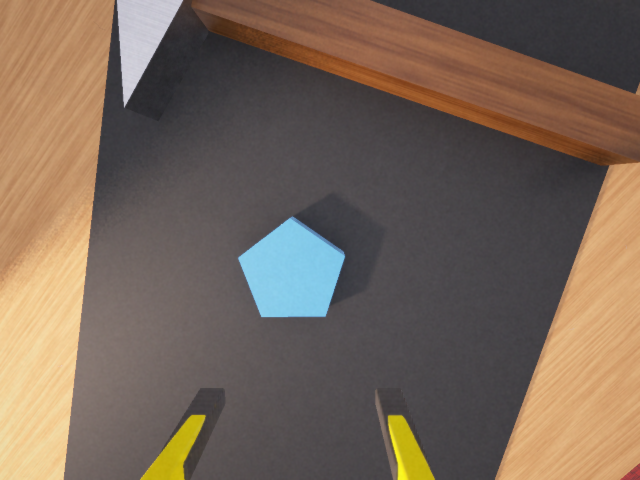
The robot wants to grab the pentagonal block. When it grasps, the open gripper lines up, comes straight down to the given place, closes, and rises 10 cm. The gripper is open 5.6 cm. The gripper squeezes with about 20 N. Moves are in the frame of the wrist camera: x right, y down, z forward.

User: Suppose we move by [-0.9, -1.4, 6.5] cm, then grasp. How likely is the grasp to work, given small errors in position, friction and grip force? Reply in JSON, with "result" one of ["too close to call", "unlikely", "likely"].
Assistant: {"result": "too close to call"}

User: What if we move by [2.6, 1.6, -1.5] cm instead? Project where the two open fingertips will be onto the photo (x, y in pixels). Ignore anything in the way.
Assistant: [292, 466] and [464, 467]
